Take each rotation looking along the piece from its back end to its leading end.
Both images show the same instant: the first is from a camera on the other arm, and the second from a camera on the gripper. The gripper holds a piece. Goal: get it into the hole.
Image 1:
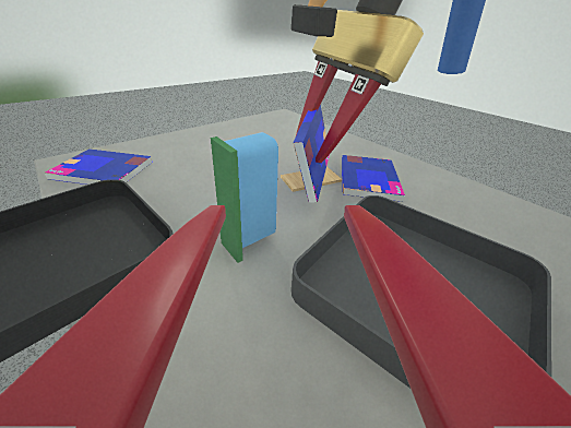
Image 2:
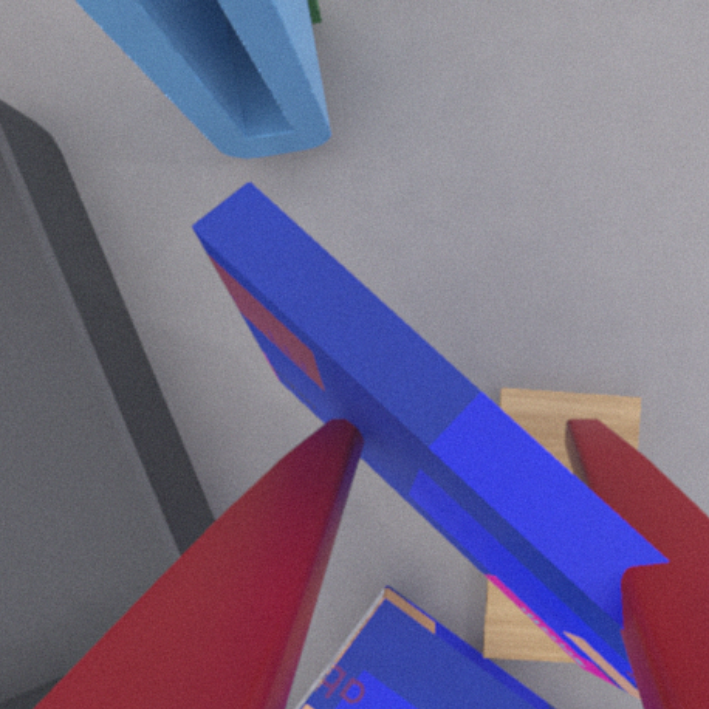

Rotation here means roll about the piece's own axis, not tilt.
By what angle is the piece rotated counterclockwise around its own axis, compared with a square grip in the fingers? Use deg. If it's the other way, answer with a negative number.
-11

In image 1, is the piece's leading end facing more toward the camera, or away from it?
toward
